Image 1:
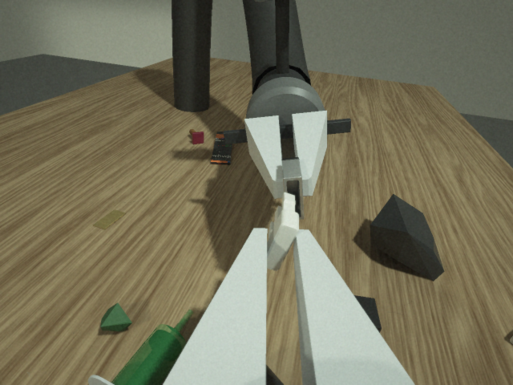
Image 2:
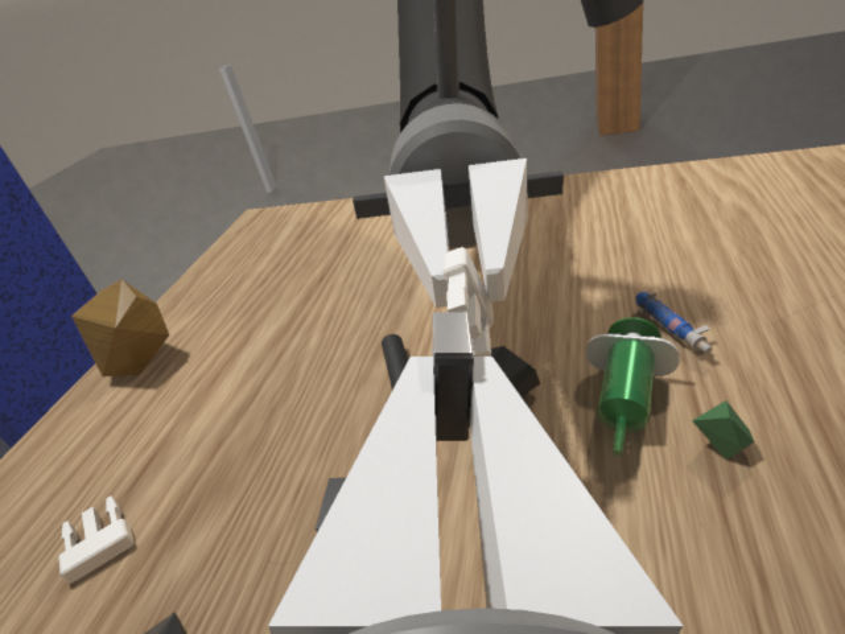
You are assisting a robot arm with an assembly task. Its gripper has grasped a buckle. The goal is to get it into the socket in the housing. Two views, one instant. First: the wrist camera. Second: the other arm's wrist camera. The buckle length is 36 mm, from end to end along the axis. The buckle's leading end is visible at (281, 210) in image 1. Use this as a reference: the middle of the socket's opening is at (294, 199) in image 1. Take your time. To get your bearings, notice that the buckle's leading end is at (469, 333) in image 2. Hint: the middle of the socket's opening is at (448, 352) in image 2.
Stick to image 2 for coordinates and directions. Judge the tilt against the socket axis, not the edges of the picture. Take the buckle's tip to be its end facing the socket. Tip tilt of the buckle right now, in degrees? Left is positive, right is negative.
+4°
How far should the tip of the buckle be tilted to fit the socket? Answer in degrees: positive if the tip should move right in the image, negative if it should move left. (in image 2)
+4°
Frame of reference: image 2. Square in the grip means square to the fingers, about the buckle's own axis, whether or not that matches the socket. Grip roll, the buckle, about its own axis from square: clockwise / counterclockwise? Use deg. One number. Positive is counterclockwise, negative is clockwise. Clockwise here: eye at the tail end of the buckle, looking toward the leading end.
-17
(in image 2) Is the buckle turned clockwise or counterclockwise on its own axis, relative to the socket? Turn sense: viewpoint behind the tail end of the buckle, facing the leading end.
clockwise
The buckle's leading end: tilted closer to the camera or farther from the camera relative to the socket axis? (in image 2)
farther
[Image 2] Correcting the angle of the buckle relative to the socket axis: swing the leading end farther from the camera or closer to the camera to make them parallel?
closer
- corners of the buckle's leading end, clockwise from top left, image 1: (284, 192), (295, 195), (279, 228), (269, 224)
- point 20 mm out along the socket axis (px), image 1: (296, 219)
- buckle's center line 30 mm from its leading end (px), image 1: (280, 242)
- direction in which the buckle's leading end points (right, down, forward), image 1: [0.10, -0.51, 0.85]
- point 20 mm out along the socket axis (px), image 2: (446, 320)
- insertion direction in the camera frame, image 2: [0.00, 0.54, -0.84]
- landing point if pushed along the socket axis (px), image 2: (472, 351)
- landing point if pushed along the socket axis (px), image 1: (281, 200)
